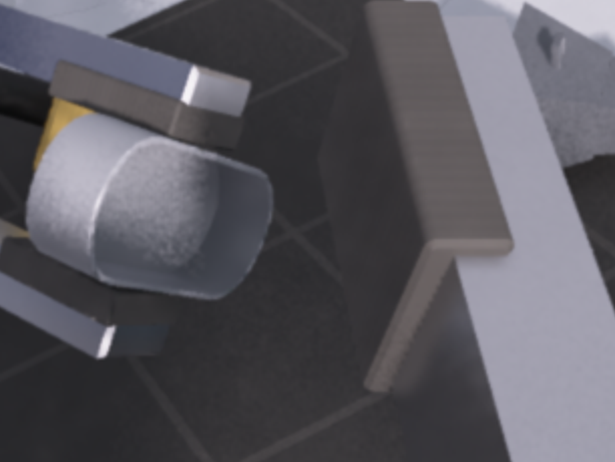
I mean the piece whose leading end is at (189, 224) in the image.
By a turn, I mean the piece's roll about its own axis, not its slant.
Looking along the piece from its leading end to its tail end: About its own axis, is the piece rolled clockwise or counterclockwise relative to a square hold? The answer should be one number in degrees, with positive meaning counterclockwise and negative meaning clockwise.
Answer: -4.5

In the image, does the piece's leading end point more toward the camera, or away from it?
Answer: toward
